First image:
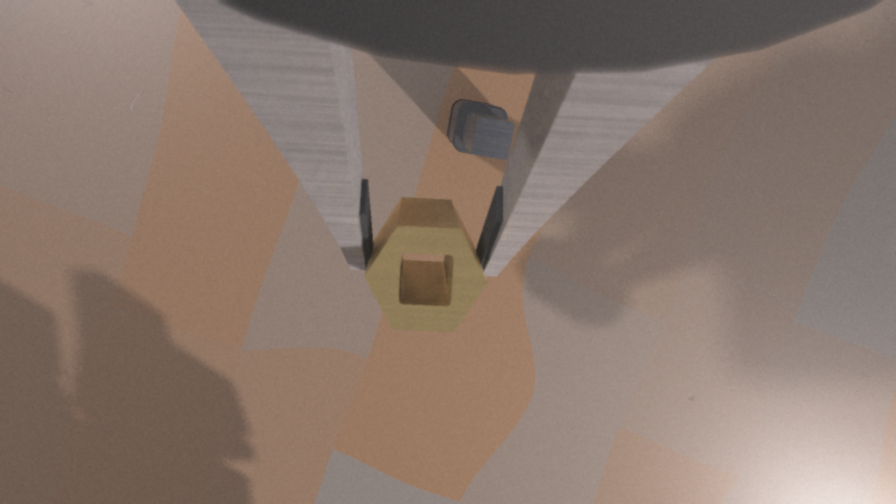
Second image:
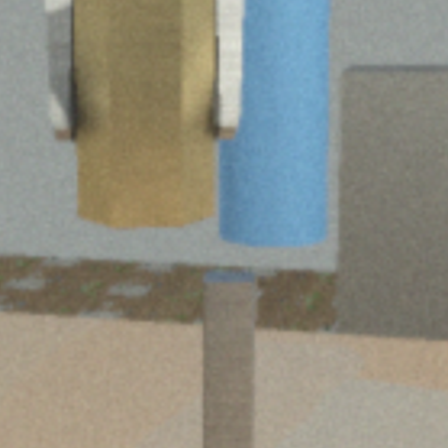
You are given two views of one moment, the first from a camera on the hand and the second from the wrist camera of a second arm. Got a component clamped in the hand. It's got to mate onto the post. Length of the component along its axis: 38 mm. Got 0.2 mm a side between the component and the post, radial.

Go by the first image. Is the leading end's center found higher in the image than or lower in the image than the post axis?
Lower
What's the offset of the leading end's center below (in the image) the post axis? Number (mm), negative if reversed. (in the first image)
22.7
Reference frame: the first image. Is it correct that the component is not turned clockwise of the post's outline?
Yes
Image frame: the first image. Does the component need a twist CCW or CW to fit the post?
It needs a 7° twist CW.
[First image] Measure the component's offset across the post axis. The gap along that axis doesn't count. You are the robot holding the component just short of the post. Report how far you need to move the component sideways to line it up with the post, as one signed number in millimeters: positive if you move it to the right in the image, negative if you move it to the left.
+17.4 mm
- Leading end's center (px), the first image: (424, 240)
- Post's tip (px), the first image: (492, 138)
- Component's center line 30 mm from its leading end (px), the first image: (425, 270)
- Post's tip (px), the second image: (229, 276)
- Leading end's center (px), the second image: (145, 217)
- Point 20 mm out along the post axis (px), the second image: (230, 171)
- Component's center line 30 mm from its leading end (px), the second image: (144, 38)
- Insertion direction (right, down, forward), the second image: [0.02, 0.98, 0.18]
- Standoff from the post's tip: 15.8 mm
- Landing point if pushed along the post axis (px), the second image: (146, 308)
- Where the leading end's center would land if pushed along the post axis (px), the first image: (423, 228)
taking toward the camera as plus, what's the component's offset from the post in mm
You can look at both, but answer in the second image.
+24.3 mm
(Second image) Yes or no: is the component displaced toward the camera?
Yes
